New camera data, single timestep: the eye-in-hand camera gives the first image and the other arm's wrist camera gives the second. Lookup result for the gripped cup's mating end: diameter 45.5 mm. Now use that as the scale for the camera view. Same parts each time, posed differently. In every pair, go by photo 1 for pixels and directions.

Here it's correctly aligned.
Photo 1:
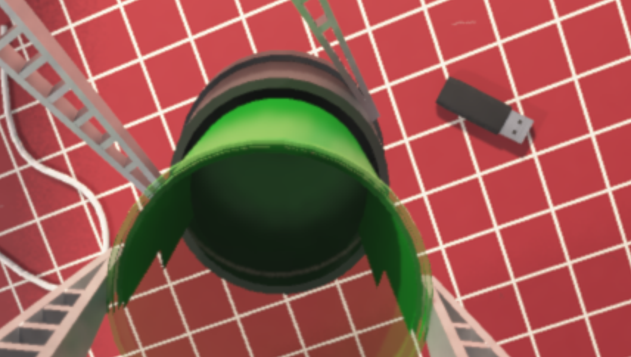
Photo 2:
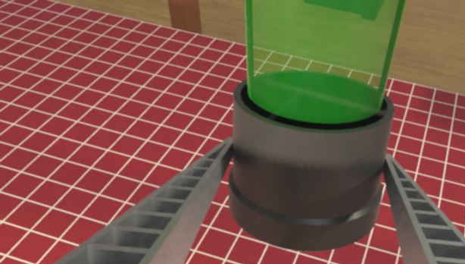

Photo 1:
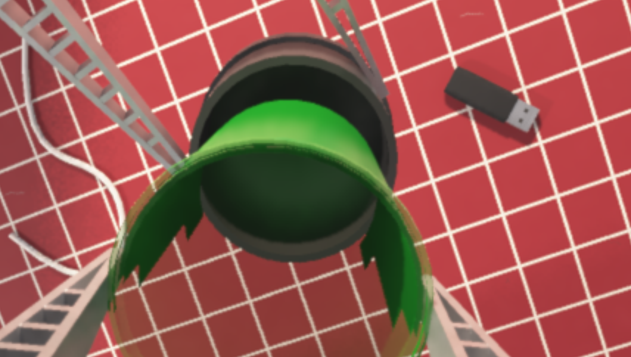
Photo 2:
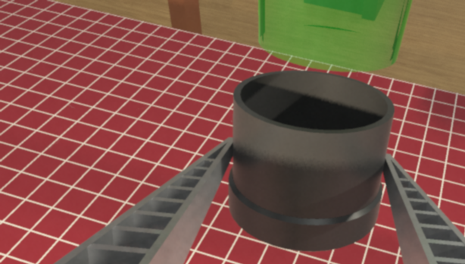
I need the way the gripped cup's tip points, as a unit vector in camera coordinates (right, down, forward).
[0.06, -0.39, 0.92]
